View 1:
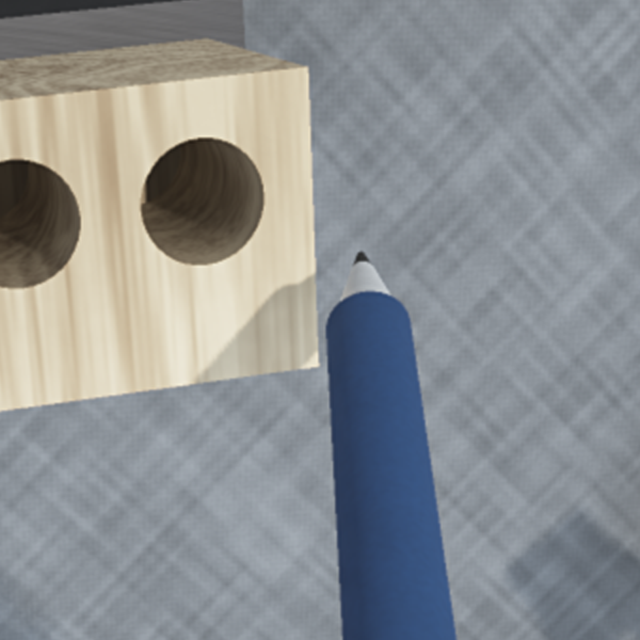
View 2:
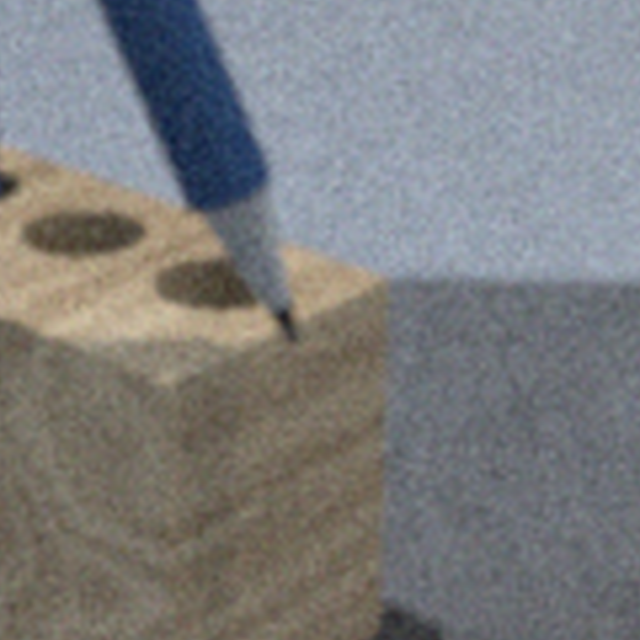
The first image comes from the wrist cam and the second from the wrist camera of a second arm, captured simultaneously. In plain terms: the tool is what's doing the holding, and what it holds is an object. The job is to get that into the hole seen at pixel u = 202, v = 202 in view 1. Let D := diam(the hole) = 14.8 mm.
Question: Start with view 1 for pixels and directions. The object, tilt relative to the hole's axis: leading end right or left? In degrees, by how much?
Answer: right, 15.6°

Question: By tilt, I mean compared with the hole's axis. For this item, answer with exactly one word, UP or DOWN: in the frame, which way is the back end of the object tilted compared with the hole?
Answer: DOWN

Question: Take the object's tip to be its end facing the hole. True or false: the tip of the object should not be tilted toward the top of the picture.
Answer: True

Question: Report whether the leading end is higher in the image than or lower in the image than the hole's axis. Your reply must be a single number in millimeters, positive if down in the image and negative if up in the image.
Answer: 6.5

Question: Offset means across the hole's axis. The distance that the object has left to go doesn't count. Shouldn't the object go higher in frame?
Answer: Yes

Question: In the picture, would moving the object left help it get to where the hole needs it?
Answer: Yes

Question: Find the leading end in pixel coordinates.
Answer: (360, 254)

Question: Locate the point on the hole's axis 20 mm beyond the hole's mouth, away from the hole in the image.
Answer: (250, 234)

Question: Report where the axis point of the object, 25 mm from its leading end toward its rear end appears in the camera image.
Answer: (371, 362)

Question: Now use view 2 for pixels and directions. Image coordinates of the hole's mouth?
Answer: (218, 283)

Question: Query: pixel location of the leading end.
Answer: (294, 341)

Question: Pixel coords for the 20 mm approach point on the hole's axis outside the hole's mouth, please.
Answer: (217, 113)

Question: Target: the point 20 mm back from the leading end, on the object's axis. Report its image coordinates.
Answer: (221, 171)

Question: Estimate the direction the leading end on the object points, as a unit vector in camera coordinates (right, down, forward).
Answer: [0.36, 0.88, 0.32]

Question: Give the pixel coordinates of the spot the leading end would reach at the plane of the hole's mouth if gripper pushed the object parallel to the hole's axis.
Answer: (294, 355)

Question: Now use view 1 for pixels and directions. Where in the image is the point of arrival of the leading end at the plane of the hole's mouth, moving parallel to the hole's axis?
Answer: (356, 252)
